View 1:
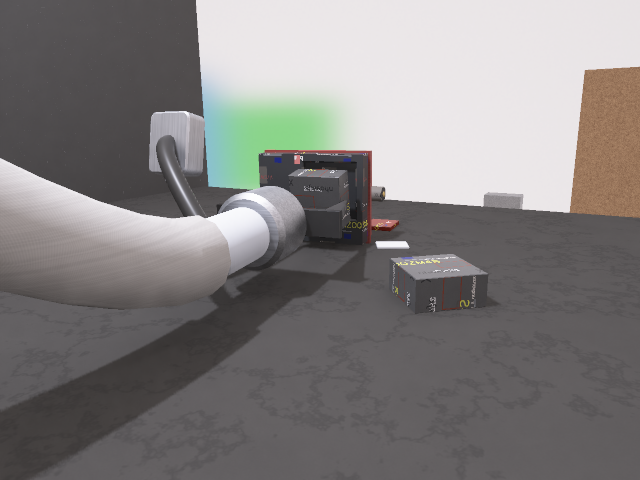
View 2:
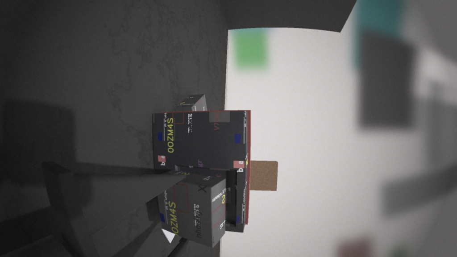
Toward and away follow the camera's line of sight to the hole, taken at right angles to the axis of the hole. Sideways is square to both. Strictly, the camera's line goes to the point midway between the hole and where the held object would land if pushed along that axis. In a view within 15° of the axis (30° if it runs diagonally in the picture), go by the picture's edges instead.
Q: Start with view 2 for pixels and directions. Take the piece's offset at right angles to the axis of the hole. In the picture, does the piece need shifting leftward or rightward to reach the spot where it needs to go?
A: It needs shifting rightward.

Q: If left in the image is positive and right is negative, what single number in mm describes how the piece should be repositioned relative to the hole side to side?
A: -2 mm

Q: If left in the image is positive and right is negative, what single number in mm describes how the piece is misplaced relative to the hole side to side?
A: +2 mm

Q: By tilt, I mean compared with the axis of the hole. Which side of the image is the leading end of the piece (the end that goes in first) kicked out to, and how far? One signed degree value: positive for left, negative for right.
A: -9°

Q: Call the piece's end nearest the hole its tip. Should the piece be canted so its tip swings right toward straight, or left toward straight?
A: Left
